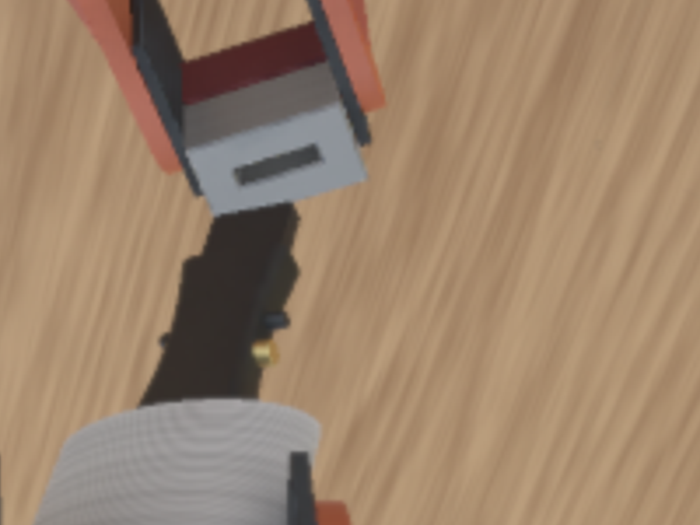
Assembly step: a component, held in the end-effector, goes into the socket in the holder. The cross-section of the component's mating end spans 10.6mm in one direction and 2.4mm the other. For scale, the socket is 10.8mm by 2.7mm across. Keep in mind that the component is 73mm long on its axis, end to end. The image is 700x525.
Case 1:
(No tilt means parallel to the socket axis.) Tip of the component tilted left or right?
Right

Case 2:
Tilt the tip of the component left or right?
Left

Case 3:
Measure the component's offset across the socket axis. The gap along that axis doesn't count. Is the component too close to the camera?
Yes.

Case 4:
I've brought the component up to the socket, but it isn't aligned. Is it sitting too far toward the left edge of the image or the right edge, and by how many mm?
The left edge, 3 mm

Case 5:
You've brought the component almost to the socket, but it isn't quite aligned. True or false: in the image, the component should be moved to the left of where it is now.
False

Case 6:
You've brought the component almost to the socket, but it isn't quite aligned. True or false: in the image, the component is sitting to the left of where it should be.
True

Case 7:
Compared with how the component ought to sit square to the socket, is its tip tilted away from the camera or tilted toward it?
Toward it

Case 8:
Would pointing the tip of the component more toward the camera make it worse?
Yes

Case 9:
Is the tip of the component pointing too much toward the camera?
Yes
